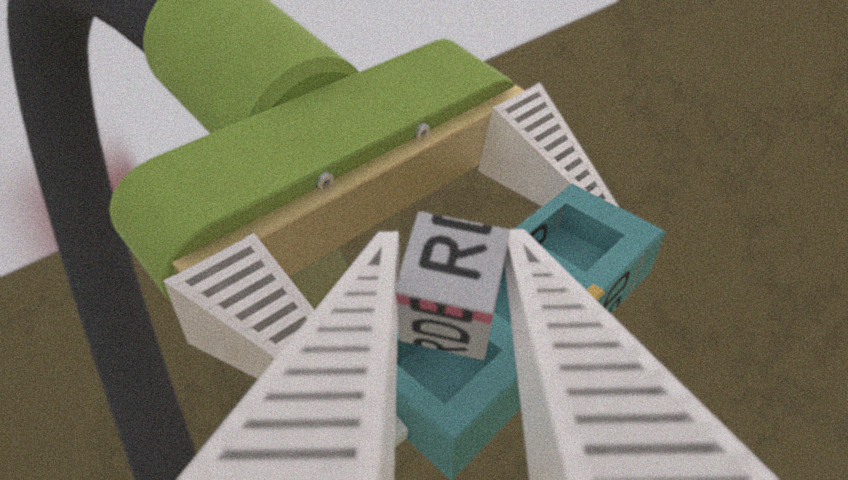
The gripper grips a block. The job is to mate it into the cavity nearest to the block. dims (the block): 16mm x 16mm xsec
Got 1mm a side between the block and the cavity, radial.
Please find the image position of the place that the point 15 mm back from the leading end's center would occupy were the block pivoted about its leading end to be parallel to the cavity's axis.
[453, 257]

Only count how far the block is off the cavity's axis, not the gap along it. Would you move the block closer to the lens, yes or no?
No

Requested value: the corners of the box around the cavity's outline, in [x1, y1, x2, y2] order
[382, 304, 502, 404]

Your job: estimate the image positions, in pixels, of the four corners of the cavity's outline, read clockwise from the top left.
[382, 351], [440, 304], [502, 350], [444, 404]

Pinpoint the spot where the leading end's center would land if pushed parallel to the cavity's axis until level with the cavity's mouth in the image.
[449, 356]

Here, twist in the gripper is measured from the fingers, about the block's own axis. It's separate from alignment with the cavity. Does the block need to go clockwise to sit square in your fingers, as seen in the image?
No

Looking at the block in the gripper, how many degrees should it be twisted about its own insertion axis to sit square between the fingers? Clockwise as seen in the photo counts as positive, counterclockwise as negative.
-15°

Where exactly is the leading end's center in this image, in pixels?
[451, 312]

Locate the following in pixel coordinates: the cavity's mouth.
[442, 350]

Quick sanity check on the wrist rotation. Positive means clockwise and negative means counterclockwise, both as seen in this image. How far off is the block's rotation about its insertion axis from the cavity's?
-30°

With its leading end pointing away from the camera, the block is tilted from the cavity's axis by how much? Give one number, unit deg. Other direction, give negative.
14

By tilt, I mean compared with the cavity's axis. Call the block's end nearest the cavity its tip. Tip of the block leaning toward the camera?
No

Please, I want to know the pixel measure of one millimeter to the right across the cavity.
4.7

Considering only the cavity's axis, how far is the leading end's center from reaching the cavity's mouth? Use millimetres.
14 mm
